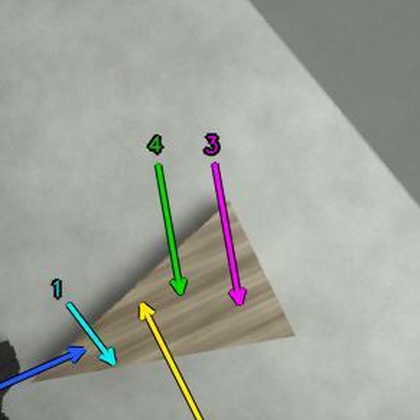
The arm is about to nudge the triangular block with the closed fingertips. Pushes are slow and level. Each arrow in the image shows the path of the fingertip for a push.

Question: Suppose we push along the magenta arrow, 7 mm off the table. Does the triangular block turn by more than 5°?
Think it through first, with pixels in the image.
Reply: The push goes from [214, 164] to [239, 302].
In the image, it goes mostly down.
The center of mass is at [185, 301].
The push's line passes right of the center of mass.
Pushing down, right of the center of mass, turns it clockwise.
Answer: Yes.
